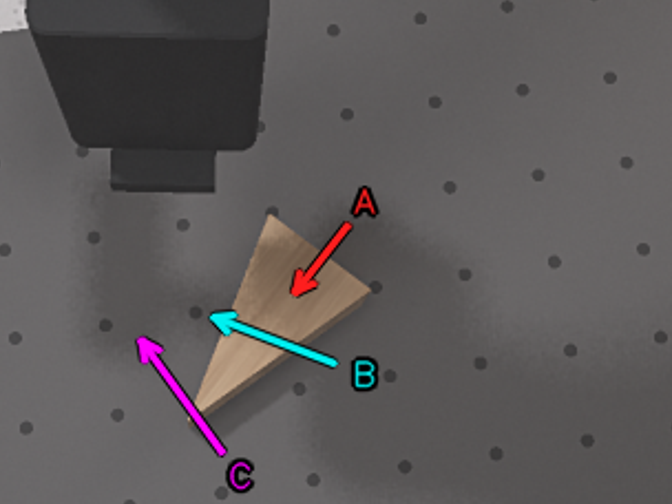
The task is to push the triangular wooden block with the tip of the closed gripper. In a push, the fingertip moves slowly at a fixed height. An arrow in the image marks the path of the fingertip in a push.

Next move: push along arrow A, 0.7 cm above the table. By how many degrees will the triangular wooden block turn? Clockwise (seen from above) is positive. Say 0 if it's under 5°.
0
